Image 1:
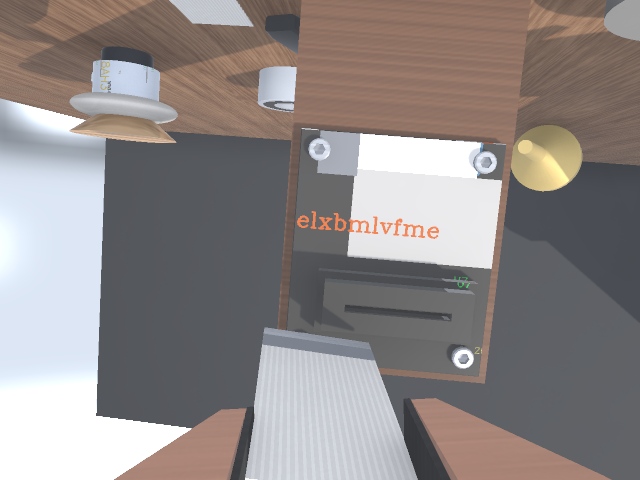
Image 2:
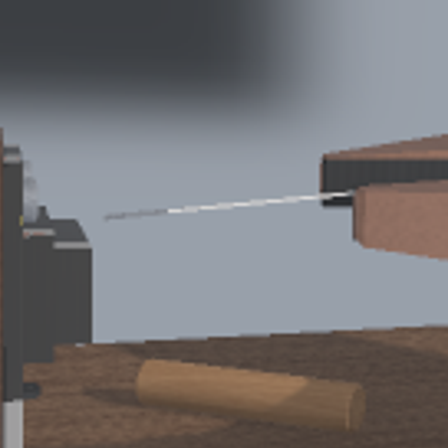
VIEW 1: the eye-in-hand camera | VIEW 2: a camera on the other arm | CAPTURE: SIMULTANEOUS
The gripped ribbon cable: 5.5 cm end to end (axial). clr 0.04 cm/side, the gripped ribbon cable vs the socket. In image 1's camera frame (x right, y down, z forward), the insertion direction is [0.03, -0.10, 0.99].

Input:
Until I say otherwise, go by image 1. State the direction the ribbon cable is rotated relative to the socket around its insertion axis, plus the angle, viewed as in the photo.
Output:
clockwise, 6°

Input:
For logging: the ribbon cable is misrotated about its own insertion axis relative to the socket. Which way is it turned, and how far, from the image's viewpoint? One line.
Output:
clockwise 6 degrees

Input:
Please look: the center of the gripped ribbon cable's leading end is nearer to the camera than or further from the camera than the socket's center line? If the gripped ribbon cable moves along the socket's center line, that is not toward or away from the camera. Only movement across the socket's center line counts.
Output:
Further

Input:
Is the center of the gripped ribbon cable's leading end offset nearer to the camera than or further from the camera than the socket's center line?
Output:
Further

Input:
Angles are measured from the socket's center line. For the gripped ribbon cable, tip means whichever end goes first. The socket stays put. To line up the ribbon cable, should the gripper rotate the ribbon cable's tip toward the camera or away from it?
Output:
Rotate the tip 7° away from the camera.

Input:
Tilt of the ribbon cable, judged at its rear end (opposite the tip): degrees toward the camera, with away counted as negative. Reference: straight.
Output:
-7°

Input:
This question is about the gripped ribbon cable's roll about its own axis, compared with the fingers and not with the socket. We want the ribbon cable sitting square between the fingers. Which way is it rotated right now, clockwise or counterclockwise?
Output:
Right now it's rotated clockwise, by 12°.

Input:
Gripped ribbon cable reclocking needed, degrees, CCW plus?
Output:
+12°

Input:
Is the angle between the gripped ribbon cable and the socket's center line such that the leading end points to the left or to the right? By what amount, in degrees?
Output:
Left, 4 deg

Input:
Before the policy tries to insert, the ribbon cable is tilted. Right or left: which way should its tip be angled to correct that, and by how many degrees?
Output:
Right, 4 degrees

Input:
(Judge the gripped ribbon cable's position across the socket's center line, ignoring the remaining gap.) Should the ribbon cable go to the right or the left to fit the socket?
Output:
It should go to the right.

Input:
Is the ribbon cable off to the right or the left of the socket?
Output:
It's off to the left.
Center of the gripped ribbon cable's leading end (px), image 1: (316, 336)
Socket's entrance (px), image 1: (397, 312)
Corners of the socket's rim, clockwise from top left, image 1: (344, 305), (451, 314), (450, 320), (344, 311)
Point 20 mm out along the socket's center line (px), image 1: (408, 334)
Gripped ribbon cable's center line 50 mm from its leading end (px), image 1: (333, 466)
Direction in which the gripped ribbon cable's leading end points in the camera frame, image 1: [-0.06, -0.21, 0.97]
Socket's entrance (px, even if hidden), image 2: (83, 274)
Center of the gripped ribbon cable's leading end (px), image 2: (107, 217)
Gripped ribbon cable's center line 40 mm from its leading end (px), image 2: (336, 194)
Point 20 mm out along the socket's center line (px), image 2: (213, 272)
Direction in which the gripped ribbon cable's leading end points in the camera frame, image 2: [-0.97, 0.10, -0.20]
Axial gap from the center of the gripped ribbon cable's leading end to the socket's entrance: 5.1 mm
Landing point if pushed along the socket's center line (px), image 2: (76, 217)
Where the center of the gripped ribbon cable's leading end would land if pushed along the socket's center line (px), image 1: (317, 330)
